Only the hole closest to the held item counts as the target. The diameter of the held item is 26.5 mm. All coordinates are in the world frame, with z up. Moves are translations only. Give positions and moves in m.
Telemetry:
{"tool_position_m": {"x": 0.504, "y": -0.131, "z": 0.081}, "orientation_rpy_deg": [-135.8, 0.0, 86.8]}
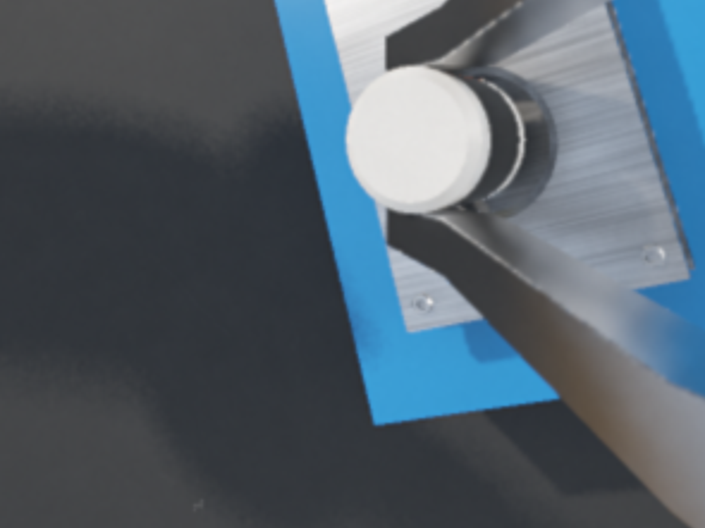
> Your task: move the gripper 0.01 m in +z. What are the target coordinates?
{"x": 0.504, "y": -0.131, "z": 0.091}
